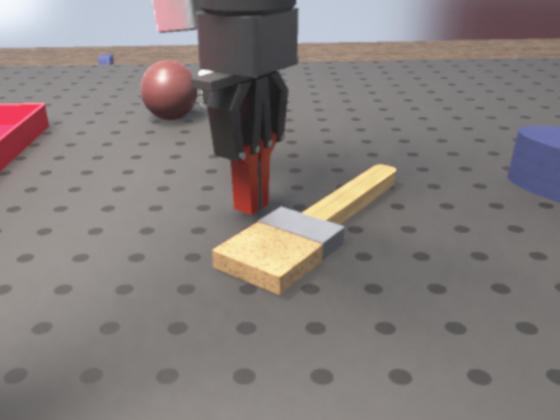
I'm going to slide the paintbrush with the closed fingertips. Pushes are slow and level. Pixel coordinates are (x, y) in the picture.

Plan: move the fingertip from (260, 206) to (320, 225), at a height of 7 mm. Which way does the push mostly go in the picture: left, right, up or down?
right

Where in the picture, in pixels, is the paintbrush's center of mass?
(311, 225)

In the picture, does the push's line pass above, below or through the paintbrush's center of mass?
Through it

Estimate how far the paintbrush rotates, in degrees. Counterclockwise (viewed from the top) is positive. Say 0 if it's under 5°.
0
